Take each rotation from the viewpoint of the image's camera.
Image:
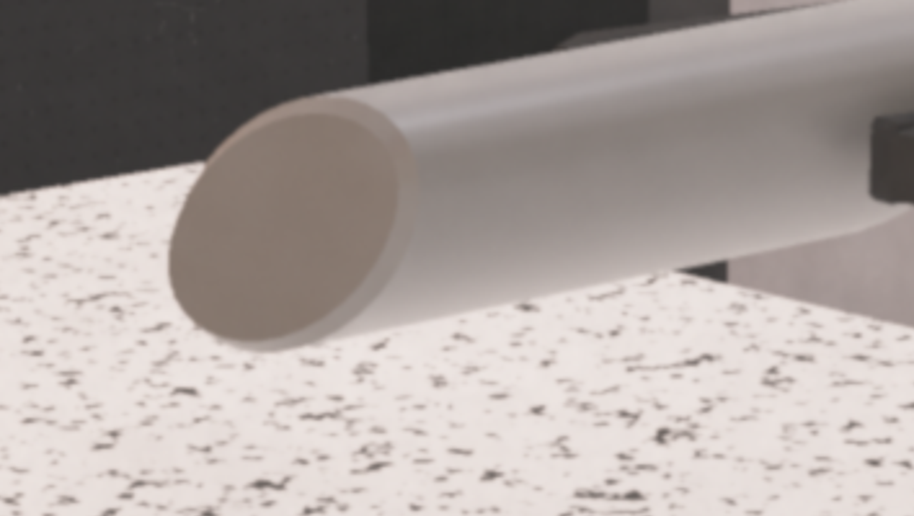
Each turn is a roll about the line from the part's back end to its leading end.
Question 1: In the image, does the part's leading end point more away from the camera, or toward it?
Toward
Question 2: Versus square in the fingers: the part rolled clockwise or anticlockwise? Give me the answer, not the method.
Anticlockwise
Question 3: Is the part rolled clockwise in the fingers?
No
